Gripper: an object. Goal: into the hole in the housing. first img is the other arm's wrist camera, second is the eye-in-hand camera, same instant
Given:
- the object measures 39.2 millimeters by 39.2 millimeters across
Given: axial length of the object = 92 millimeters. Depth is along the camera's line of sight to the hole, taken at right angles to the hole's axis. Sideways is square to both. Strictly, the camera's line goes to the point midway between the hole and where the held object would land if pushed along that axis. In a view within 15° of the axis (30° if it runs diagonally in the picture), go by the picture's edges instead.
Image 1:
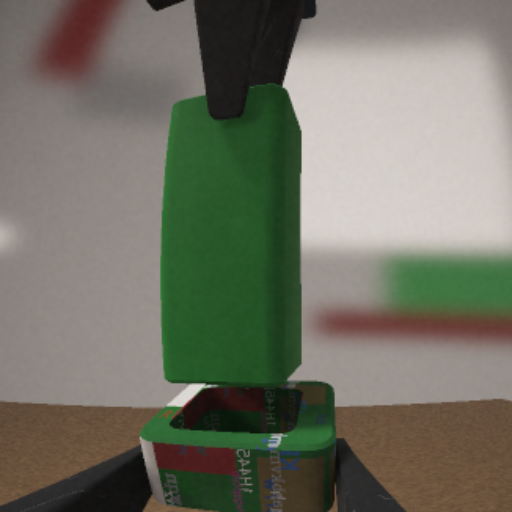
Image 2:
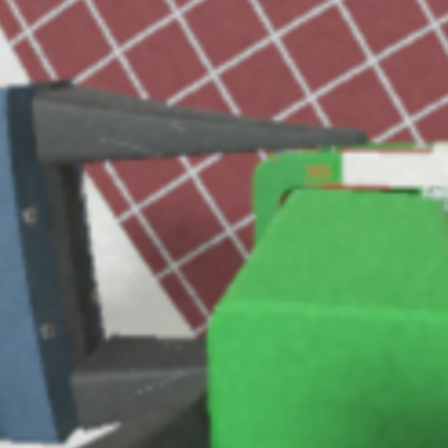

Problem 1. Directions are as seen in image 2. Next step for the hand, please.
Tilt the object's tail end 5 degrees left and 3 degrees away from the camera, pivoting on its leading end. Turn it 4 degrees counterclockwise, as seen from its tail end. Shift the object 0.3 cm left and 0.3 cm away from the camera. Then push it straight in.

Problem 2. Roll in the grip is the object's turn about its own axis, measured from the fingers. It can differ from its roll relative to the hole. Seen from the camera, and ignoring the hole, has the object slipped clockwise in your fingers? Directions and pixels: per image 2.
Yes

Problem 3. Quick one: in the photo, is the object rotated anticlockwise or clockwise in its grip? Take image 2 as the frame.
It's rotated clockwise in its grip.
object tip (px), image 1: (238, 373)
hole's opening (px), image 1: (241, 406)
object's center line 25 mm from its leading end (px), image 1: (236, 298)
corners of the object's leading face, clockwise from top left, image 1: (163, 382), (209, 363), (300, 365), (280, 386)
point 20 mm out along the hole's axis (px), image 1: (237, 348)
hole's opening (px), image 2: (354, 261)
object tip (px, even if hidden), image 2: (362, 267)
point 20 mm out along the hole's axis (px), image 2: (342, 283)
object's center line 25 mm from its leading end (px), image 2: (358, 297)
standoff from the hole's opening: 1.1 cm
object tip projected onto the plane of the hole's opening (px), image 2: (367, 256)
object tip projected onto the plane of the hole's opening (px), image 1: (240, 402)
